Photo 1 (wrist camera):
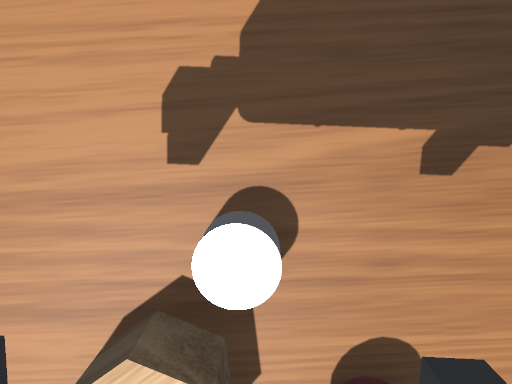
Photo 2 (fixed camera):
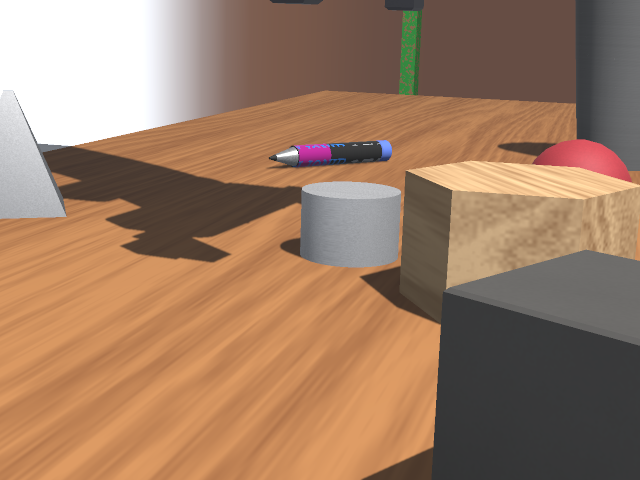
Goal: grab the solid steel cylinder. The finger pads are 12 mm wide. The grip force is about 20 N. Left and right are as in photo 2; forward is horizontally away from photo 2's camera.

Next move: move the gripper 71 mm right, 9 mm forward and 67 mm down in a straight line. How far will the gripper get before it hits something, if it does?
About 74 mm
